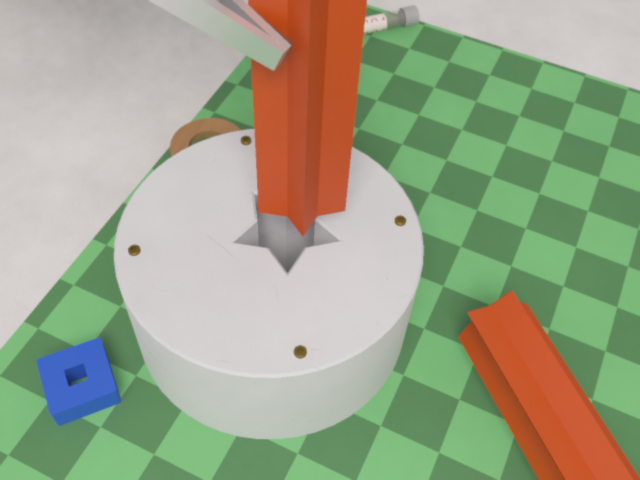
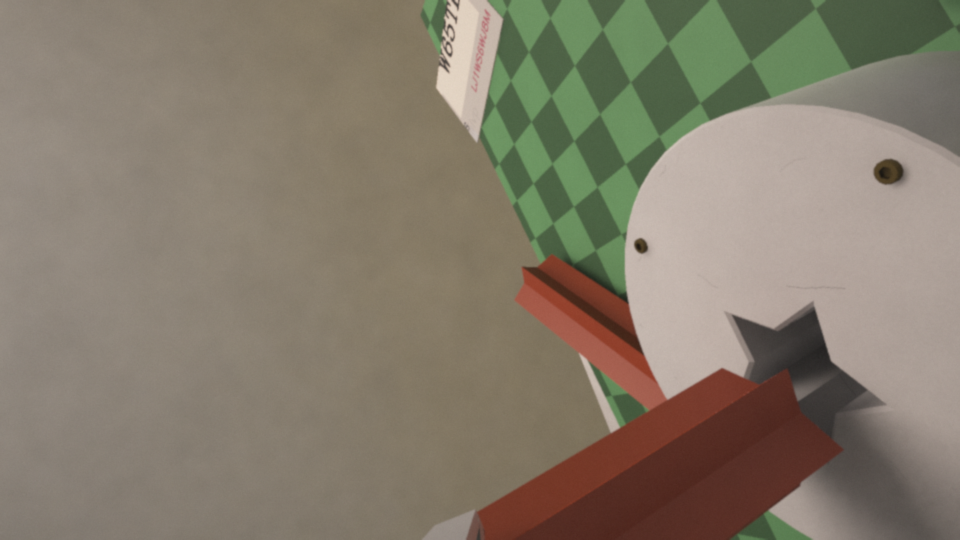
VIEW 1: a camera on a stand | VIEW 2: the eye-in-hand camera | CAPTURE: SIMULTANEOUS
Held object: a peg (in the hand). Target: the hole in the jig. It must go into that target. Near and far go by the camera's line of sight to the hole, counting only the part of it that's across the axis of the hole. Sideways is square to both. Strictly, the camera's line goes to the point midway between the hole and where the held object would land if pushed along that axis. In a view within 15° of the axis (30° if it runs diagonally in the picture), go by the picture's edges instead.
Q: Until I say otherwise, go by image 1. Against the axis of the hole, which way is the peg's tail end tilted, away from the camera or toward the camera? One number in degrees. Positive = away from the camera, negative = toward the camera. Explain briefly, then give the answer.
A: Tip at (301, 201)
50 mm back along its center line: (304, 104)
If it were straight, that would be at (304, 104)
The difference has a component of 0.2 px toward the camera
At about 2.13 px/mm, that's 0.2 / 2.13 = 0.1 mm
Its tail end leans asin(0.1 / 50) = 0° that way
So: 0
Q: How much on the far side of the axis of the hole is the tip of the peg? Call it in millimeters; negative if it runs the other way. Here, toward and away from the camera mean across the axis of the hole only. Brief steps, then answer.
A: Image 1: tip at (301, 201), hole at (286, 226)
Image 2: tip at (775, 419), hole at (793, 376)
Let g be the gap along the axis, d the offset away from image 1's camera, and s the offset to the right in image 1
s ≈ 5.6 mm
In image 1 it looks 9.3 mm out along the axis: 0.61 g + 0.79 d - 0.01 s = 9.3
In image 2 it looks 9.6 mm out along the axis: 0.73 g - 0.1 d + 0.67 s = 9.6
Solving: g = 8.7 mm, d = 5.1 mm
So: 5.1
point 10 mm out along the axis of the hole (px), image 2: (766, 394)
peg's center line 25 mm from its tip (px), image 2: (703, 468)
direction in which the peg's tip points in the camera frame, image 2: [0.85, -0.34, 0.39]
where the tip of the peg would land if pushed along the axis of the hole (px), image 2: (798, 404)
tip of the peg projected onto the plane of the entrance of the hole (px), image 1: (301, 215)
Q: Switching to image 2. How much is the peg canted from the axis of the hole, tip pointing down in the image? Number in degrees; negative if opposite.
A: 0
